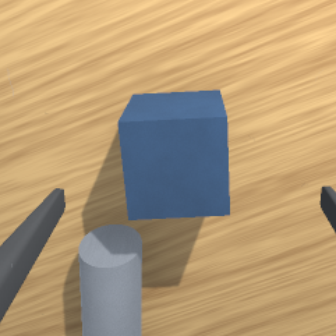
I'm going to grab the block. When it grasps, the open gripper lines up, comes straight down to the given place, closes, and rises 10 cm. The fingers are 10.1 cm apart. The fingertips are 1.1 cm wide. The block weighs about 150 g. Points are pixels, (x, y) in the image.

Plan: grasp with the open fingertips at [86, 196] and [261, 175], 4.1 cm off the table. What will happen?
It's held firmly, and lifts cleanly.
